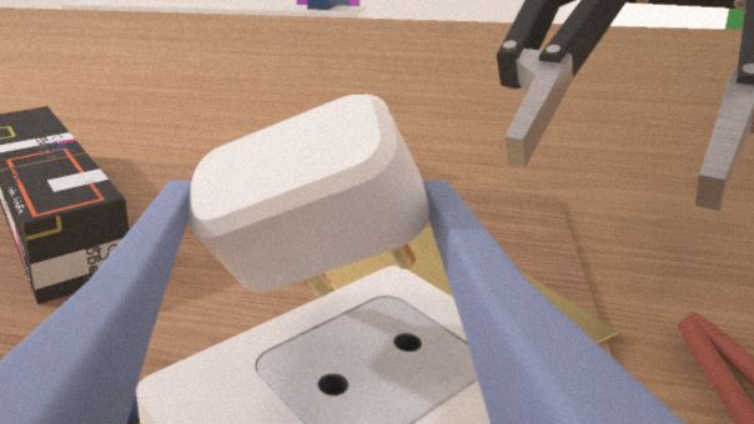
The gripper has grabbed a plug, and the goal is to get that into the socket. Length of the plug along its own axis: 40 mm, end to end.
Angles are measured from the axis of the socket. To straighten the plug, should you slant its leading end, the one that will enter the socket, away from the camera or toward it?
toward
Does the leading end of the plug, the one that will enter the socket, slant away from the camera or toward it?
away
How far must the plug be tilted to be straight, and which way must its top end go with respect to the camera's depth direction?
26 degrees, top end away from the camera
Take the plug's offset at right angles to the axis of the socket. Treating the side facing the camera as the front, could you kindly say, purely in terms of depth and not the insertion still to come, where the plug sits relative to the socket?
Behind it
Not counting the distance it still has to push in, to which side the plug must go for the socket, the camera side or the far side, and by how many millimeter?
To the camera side, 16.3 mm.
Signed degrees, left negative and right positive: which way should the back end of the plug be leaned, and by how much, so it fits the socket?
+21°
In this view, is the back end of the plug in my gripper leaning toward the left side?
Yes
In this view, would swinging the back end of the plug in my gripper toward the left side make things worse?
Yes
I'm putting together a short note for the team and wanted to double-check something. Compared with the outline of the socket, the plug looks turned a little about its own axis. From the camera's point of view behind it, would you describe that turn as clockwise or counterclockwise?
Clockwise
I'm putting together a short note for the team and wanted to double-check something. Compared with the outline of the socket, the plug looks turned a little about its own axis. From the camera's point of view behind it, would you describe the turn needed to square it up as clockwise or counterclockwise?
Counterclockwise
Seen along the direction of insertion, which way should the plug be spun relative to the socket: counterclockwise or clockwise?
It should be spun counterclockwise.
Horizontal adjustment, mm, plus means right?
1.9 mm
